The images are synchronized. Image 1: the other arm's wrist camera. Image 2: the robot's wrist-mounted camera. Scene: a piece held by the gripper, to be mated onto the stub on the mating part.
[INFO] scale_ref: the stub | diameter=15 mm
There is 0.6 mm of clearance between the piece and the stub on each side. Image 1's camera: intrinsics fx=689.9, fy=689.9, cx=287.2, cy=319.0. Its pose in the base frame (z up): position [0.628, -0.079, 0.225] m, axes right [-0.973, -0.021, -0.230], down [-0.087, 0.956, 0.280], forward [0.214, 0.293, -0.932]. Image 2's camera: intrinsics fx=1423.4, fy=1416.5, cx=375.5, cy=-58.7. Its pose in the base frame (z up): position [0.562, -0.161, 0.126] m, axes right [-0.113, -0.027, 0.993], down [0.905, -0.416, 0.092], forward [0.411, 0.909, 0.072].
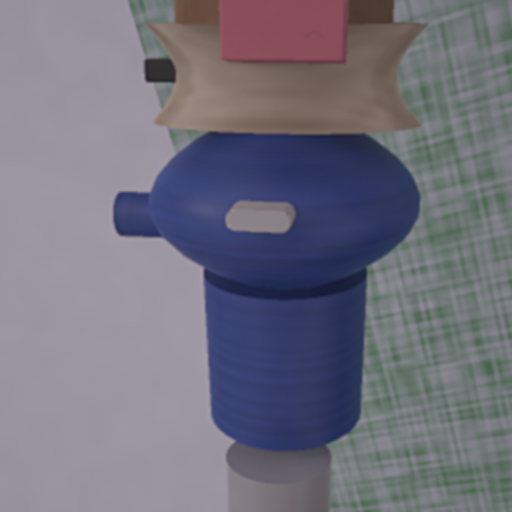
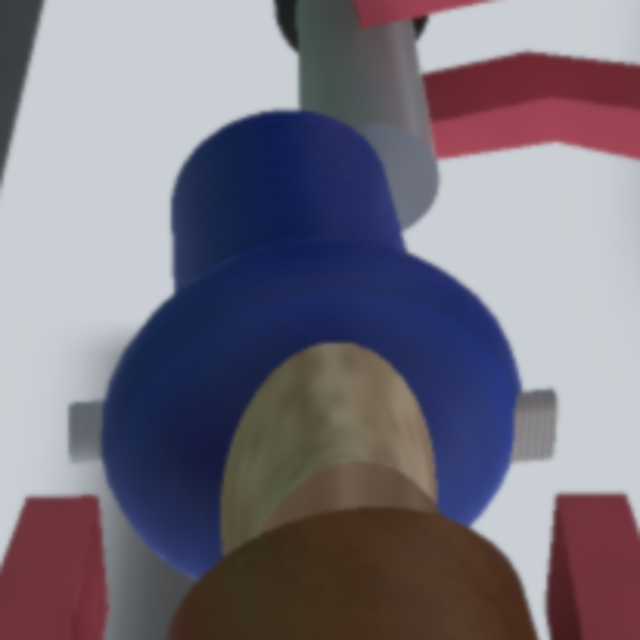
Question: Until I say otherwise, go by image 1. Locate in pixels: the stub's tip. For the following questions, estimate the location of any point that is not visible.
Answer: (278, 455)
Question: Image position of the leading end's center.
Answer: (285, 409)
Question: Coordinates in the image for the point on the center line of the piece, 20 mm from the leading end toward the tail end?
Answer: (285, 287)
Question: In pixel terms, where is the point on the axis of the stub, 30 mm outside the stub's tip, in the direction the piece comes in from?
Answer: (281, 247)
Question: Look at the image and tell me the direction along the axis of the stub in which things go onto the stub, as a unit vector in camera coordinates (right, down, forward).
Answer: [-0.01, 0.95, 0.32]
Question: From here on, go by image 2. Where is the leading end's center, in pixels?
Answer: (280, 200)
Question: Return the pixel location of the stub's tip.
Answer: (370, 182)
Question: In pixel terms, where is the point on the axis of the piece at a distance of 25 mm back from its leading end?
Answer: (305, 361)
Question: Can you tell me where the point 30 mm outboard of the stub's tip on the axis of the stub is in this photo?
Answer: (389, 375)
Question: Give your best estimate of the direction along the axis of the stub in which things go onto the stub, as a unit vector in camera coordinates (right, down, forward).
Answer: [-0.06, -0.42, 0.91]
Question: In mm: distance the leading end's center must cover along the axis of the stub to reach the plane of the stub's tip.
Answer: 2.5 mm
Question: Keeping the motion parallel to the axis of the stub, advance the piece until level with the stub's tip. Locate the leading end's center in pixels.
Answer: (280, 187)
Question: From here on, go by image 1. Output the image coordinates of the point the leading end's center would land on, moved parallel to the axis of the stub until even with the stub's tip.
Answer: (285, 423)
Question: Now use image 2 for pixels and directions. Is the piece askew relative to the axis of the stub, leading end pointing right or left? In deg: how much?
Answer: 5° left
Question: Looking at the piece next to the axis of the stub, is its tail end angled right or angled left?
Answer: right
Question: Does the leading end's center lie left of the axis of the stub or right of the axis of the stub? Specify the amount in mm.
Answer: 9.6 mm left
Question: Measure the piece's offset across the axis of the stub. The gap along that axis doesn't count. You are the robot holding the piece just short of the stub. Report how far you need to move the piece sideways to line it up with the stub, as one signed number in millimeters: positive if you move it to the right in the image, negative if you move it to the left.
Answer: +9.6 mm
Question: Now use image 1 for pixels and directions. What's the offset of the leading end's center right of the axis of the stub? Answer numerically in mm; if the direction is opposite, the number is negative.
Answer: 0.9
